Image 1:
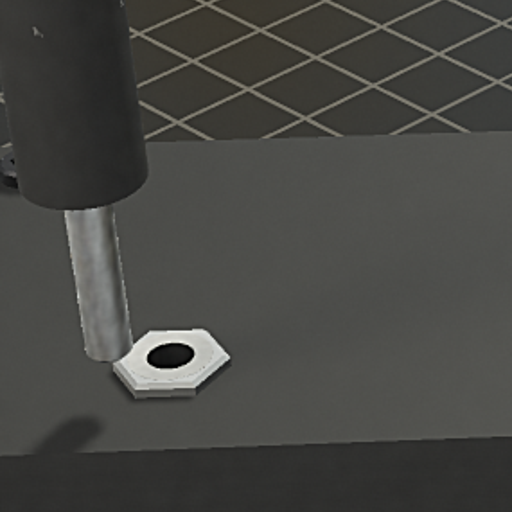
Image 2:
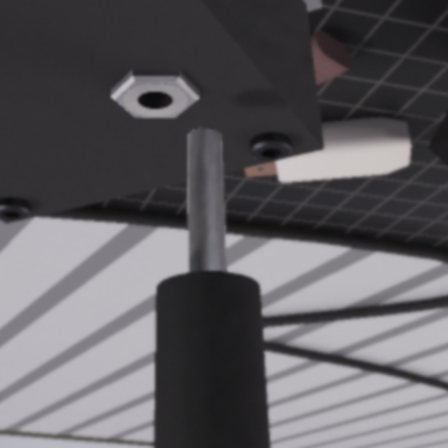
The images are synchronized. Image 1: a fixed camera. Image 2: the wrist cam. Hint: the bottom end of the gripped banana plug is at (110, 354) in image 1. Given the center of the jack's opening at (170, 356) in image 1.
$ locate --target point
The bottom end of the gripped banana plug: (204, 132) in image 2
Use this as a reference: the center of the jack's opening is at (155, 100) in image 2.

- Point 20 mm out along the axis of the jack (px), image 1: (143, 163)
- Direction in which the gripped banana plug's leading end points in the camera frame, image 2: [-0.01, -0.81, 0.59]
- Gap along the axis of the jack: 3 mm
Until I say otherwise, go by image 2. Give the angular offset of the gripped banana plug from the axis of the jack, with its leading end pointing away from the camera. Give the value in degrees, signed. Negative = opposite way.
0
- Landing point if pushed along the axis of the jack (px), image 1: (115, 384)
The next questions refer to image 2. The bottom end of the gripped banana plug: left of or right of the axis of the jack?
Right
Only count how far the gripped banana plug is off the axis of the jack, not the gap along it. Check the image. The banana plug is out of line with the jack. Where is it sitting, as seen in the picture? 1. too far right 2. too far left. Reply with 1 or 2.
1
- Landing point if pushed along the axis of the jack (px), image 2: (203, 108)
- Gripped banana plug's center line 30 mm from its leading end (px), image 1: (64, 52)
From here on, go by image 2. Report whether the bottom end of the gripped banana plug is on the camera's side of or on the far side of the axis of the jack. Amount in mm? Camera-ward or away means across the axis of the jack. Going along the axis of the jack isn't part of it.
Far side, 2 mm
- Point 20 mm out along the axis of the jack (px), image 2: (152, 270)
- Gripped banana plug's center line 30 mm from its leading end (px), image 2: (211, 417)
